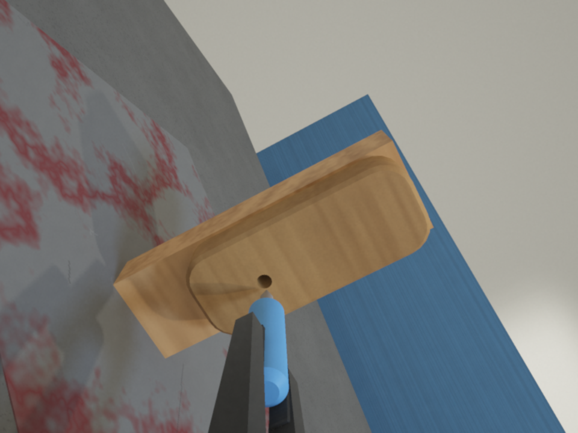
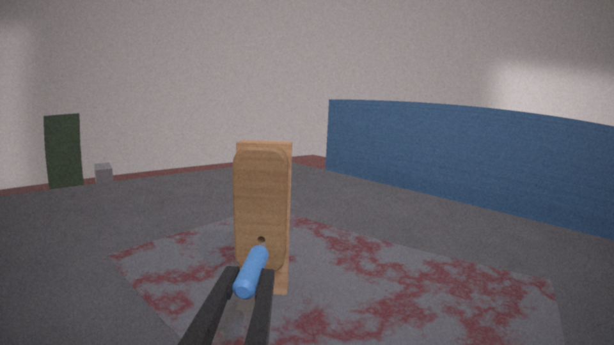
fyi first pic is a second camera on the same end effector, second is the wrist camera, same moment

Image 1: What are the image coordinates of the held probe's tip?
(266, 290)
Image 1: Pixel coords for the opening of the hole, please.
(264, 281)
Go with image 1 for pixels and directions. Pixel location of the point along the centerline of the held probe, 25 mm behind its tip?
(266, 330)
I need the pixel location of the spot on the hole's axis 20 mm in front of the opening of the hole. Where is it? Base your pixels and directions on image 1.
(263, 314)
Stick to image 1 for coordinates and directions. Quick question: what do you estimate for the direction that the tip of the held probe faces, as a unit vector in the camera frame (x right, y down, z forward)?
[-0.03, -0.28, 0.96]
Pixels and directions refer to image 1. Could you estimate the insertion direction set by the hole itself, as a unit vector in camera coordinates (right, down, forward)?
[-0.03, -0.32, 0.95]
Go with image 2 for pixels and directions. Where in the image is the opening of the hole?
(261, 239)
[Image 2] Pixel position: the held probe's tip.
(264, 242)
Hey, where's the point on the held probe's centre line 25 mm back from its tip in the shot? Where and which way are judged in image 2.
(255, 262)
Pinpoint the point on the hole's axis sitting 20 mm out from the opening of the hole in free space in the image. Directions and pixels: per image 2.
(255, 256)
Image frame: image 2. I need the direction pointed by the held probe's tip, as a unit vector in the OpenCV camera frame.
[0.03, -0.17, 0.98]
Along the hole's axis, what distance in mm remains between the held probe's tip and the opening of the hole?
2.1 mm
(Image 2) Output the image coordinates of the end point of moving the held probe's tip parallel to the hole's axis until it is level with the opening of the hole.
(264, 240)
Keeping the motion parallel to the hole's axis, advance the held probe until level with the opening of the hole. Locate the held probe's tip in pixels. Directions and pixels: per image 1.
(266, 287)
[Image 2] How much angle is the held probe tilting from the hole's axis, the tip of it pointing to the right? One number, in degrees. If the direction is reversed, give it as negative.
2.6
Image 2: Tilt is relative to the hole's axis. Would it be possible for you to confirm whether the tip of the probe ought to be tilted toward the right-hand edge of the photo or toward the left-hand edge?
It ought to be tilted toward the left-hand edge.
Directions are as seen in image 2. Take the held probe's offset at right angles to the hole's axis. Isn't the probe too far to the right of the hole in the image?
Yes
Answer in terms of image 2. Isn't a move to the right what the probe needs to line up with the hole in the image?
No
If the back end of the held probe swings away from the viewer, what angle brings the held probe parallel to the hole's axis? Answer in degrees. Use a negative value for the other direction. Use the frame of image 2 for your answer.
1.1
